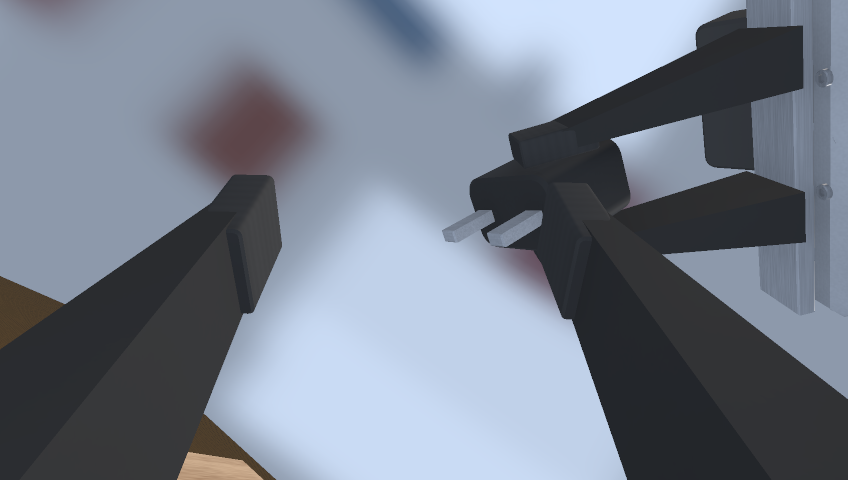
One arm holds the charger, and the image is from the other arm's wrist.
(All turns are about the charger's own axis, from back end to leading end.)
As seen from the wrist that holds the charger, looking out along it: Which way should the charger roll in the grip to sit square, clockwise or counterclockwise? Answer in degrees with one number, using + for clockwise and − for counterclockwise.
-5
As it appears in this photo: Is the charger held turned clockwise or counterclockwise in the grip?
Counterclockwise
